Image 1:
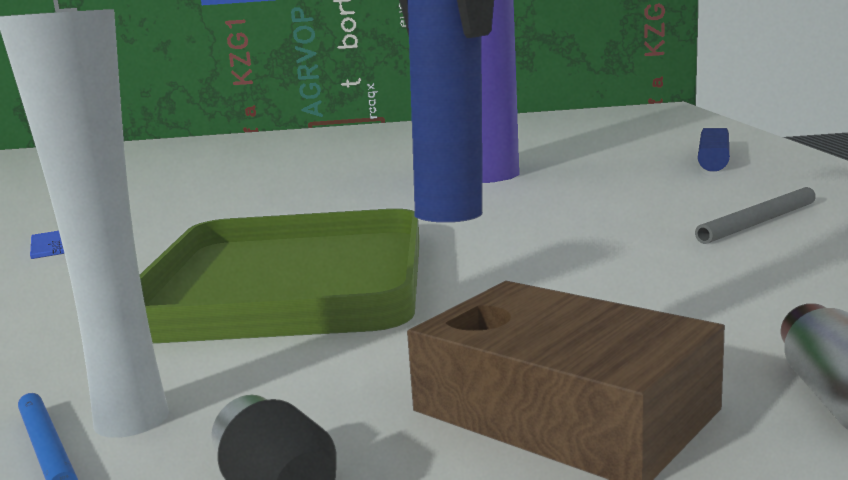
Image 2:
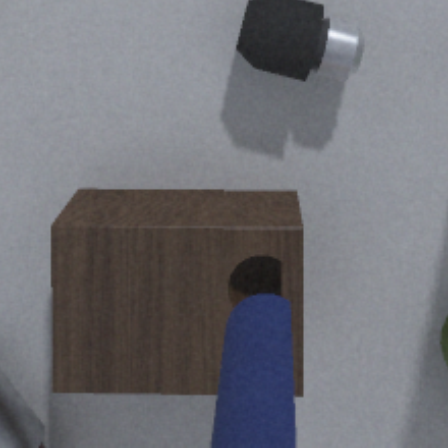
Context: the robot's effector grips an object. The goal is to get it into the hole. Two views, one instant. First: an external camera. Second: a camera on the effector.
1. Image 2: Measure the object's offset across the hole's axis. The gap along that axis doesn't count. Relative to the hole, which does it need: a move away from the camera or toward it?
away

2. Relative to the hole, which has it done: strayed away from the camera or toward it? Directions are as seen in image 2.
toward

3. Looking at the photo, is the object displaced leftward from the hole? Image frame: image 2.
No

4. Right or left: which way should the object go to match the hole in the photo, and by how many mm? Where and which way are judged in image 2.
Left, 0.9 mm

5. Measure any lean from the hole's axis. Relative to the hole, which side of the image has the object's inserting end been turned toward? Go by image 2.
Right

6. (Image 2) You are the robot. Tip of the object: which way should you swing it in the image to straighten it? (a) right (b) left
b
